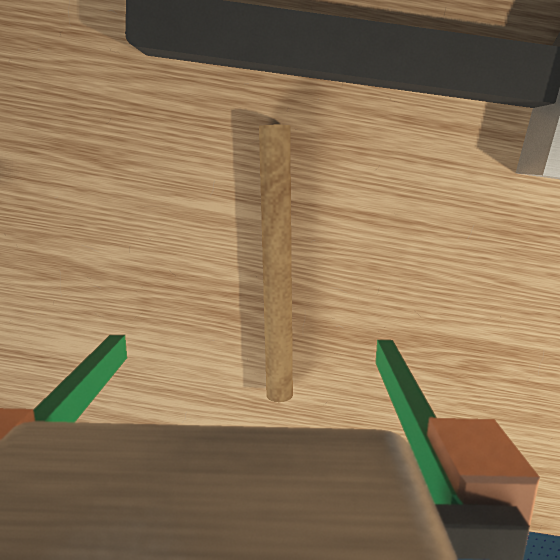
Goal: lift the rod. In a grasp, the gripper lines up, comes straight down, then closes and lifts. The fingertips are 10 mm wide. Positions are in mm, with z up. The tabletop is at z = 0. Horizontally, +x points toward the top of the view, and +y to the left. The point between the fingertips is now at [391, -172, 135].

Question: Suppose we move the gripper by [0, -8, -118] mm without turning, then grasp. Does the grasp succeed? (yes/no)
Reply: no

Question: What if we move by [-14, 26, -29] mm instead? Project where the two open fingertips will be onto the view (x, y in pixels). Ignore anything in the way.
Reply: [98, 345] and [306, 349]

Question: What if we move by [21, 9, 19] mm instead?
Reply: [74, 311] and [363, 316]

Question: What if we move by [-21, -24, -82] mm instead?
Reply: [221, 321] and [388, 324]

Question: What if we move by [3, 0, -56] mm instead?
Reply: [166, 294] and [355, 297]

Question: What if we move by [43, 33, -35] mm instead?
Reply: [72, 223] and [290, 226]

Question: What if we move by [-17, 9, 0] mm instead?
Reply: [109, 383] and [351, 388]
